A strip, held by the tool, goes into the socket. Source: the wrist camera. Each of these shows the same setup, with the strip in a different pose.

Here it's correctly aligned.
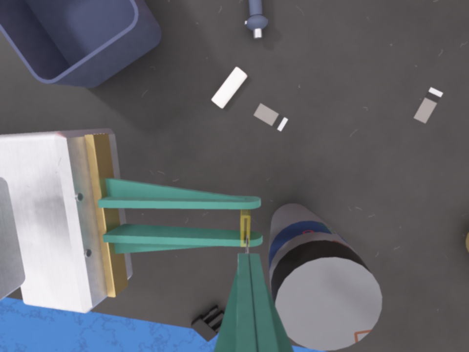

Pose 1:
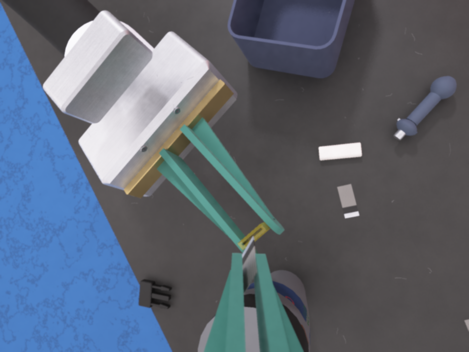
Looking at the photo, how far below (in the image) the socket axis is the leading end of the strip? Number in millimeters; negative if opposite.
1.6
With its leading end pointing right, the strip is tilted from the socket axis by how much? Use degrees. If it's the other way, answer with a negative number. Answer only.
-15
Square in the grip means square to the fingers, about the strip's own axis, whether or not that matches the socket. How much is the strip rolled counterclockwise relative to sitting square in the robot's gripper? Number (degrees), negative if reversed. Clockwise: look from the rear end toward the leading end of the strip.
-27
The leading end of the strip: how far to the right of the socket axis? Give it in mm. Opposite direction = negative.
3.5
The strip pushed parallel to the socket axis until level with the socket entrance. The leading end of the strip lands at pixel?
(258, 240)
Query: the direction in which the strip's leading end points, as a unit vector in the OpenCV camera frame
[0.01, -0.20, 0.98]
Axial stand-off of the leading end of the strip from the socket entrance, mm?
Can't tell exactly from nearly end-on: about 23 to 41 mm. A side view would settle it.

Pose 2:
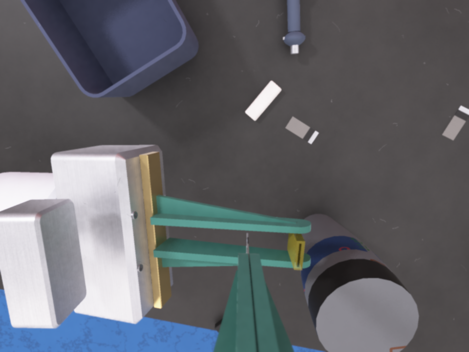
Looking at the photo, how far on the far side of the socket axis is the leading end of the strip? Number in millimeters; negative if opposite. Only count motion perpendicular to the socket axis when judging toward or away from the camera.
-23.7
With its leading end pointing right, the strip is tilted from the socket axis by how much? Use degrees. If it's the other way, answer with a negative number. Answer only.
1
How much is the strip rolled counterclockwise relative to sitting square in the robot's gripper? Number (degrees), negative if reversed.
0
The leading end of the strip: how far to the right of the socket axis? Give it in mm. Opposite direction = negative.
-23.1
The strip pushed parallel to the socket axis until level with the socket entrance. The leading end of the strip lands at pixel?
(245, 224)
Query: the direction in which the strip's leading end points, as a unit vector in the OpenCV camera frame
[0.02, -0.26, 0.97]
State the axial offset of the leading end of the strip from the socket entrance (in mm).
25.1 mm

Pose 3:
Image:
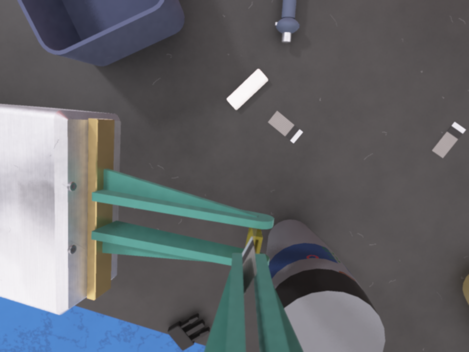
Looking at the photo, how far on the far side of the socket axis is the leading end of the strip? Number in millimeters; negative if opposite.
-3.9
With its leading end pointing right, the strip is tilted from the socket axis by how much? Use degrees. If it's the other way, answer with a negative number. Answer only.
-1
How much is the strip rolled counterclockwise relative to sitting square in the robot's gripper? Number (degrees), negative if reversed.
-26
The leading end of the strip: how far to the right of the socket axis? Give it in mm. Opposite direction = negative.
-3.8
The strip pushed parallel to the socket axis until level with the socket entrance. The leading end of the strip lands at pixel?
(245, 246)
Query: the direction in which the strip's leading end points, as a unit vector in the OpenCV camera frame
[-0.01, -0.19, 0.98]
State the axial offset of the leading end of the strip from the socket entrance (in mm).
2.2 mm

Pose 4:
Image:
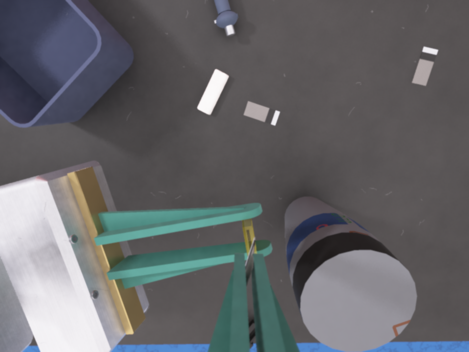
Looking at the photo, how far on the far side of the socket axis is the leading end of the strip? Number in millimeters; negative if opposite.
0.1
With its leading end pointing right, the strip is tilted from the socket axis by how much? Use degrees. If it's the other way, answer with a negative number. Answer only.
4
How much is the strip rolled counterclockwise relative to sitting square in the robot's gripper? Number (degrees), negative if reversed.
-15
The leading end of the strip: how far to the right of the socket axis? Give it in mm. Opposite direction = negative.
-0.1
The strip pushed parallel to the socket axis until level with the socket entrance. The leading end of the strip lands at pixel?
(250, 243)
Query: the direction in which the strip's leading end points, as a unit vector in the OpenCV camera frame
[0.09, -0.15, 0.98]
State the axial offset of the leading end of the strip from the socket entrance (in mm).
6.9 mm

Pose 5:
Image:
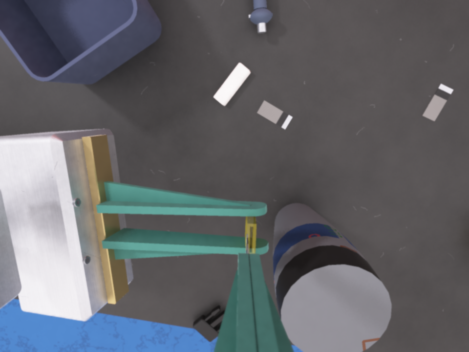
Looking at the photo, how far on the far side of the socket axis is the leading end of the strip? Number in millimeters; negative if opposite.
-2.3
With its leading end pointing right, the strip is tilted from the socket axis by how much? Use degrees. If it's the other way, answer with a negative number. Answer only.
0
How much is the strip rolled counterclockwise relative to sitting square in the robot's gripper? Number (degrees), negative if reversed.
0
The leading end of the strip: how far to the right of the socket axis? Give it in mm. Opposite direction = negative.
-2.4
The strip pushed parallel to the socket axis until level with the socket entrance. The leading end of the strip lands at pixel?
(245, 236)
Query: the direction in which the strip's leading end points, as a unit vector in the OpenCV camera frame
[0.01, -0.22, 0.97]
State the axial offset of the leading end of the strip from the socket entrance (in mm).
12.3 mm
